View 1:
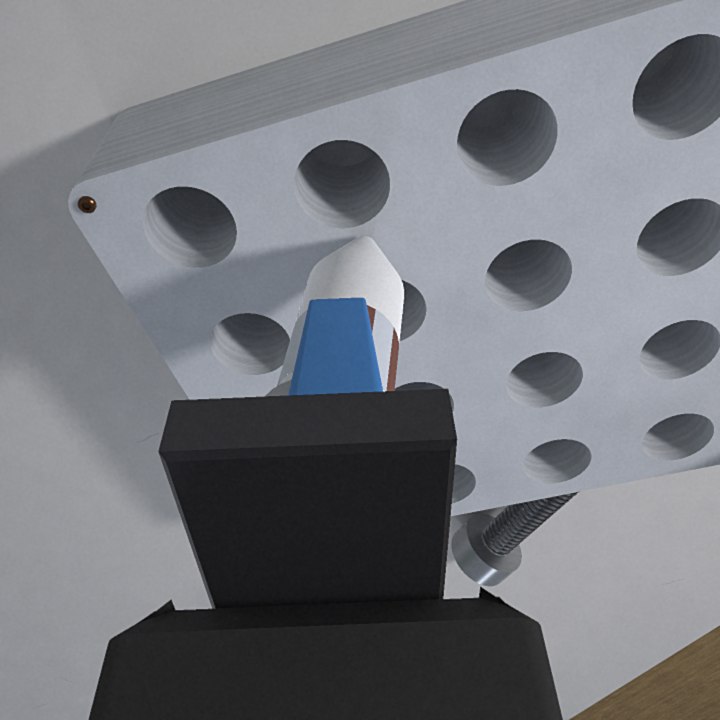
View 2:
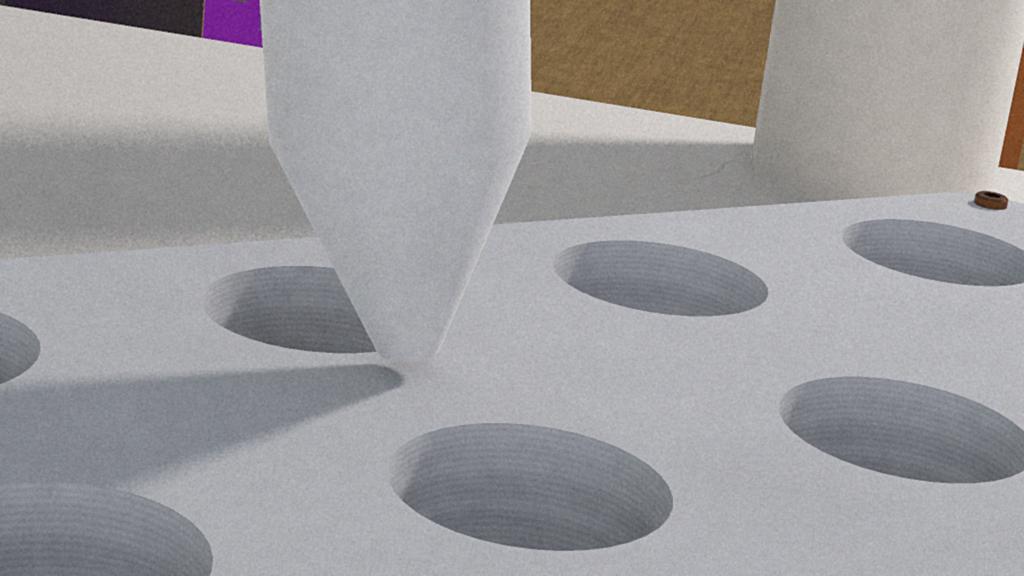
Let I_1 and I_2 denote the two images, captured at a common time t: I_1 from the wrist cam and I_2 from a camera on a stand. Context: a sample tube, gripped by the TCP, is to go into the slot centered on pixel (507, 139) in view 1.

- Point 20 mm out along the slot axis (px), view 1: (524, 180)
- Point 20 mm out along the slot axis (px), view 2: (687, 94)
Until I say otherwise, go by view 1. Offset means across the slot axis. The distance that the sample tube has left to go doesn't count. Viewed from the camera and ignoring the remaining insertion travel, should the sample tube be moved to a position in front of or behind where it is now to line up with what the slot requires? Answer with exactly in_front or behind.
in_front
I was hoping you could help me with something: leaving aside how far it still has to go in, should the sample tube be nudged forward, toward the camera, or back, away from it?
forward
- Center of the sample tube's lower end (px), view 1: (364, 245)
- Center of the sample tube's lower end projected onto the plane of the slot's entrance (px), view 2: (406, 370)
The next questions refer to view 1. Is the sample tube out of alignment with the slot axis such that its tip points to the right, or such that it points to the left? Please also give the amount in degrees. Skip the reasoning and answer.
7° right
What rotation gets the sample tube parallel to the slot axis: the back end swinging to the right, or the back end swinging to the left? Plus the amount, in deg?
7° right
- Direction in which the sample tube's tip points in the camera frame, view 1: [0.11, -0.66, 0.75]
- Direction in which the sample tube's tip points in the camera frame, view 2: [0.01, 0.93, 0.37]
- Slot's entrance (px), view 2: (660, 276)
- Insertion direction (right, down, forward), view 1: [-0.03, -0.66, 0.75]
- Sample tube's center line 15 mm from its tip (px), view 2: (402, 190)
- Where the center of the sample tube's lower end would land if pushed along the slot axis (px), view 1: (364, 241)
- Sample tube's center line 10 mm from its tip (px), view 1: (360, 267)
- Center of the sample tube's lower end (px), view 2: (408, 349)
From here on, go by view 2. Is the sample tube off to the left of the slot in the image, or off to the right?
It's off to the left.
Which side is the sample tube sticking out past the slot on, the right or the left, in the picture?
left
